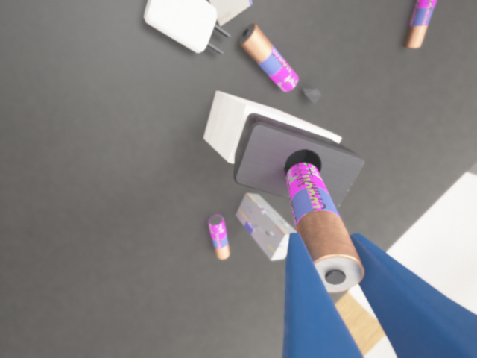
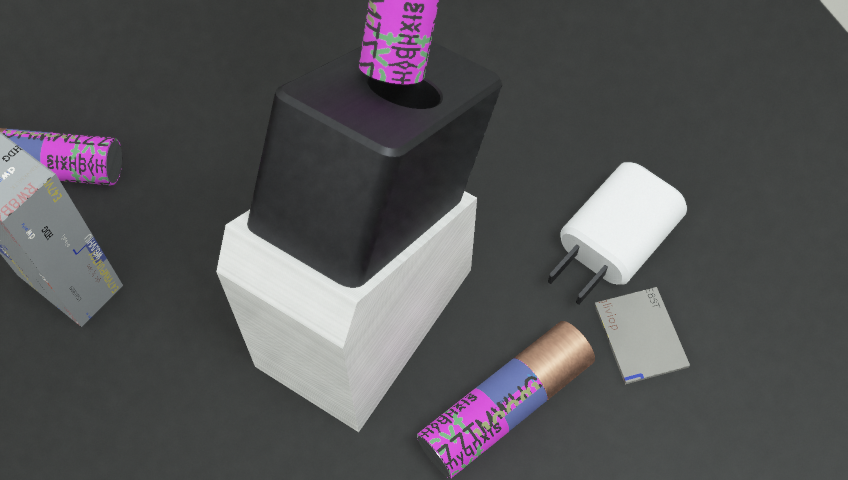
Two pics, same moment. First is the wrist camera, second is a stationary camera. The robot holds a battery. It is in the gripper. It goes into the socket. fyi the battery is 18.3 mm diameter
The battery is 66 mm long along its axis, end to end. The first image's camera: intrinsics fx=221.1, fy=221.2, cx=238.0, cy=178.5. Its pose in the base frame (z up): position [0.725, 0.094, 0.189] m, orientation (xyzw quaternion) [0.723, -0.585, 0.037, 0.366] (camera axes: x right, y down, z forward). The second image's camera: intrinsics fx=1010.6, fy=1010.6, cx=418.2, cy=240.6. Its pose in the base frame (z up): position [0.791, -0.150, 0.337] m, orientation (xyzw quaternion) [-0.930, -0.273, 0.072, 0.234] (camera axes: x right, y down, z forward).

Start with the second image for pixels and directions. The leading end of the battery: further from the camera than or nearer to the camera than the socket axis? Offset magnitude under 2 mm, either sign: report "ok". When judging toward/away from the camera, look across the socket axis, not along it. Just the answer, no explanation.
ok

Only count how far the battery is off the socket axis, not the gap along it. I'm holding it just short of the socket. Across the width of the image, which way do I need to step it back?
To the right.

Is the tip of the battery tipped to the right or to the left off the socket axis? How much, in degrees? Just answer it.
Right, 5.9°

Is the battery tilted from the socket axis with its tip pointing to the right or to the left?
Right

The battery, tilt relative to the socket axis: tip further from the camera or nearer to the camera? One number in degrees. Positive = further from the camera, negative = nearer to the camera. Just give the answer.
-6.2
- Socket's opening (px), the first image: (302, 167)
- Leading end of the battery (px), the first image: (302, 177)
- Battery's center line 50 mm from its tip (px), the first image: (323, 241)
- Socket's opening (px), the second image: (404, 87)
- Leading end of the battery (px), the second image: (391, 72)
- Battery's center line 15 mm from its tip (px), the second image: (400, 20)
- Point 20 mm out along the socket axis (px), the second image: (424, 22)
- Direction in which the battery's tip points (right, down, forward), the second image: [-0.17, 0.86, 0.48]
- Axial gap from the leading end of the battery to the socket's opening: 0.29 cm
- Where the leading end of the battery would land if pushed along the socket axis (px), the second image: (388, 81)
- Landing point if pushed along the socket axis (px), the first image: (300, 175)
